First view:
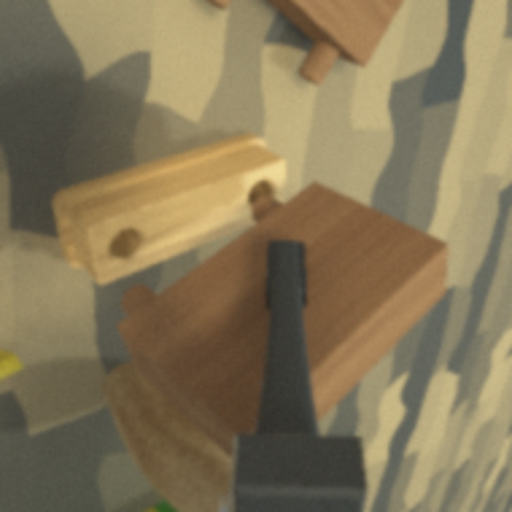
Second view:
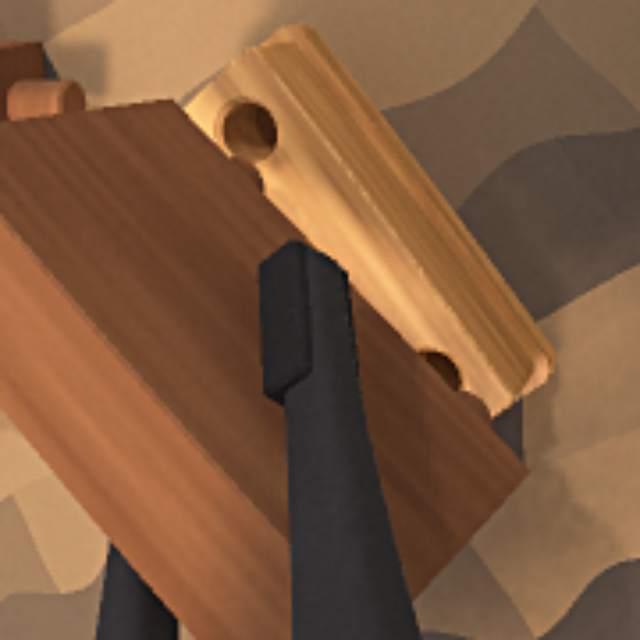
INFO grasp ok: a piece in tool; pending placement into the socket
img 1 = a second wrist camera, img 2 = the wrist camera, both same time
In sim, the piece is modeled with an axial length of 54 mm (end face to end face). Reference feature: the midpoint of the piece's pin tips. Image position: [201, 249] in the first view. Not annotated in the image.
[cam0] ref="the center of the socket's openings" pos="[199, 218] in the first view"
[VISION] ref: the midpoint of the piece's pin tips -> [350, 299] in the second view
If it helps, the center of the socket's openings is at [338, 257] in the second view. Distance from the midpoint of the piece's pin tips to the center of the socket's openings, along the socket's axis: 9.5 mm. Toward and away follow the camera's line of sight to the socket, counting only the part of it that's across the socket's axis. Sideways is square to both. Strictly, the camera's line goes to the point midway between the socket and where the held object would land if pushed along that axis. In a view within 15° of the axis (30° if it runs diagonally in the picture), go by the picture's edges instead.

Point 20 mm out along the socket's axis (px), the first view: [242, 252]
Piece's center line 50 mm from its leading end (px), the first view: [347, 345]
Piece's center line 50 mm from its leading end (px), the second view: [115, 414]
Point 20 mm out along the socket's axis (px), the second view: [275, 298]
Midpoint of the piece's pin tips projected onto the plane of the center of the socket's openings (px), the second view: [376, 279]
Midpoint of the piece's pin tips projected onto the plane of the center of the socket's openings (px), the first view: [181, 233]
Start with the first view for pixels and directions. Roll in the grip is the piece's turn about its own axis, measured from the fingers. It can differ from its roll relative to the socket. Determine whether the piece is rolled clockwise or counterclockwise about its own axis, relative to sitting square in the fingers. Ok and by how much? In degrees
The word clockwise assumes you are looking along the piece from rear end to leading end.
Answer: Counterclockwise, 11.4°
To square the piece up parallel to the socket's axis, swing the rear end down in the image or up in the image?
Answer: Down
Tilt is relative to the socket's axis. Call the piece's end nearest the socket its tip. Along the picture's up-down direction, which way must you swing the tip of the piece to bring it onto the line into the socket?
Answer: Upward
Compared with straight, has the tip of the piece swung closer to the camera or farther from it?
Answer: closer
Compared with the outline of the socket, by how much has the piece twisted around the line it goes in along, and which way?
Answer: Anticlockwise, 11.5°.
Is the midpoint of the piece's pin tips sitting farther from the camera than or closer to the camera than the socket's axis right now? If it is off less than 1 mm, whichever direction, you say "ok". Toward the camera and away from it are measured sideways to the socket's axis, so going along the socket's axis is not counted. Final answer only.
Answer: Closer
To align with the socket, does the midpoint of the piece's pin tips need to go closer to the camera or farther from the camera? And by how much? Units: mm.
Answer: Farther, 1.4 mm
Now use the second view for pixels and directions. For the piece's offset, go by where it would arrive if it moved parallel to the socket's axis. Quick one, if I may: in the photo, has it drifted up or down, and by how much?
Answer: Down, 2.4 mm
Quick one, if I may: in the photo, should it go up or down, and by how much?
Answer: Up, 2.4 mm
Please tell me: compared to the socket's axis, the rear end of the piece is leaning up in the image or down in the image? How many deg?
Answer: Up, 3.2°
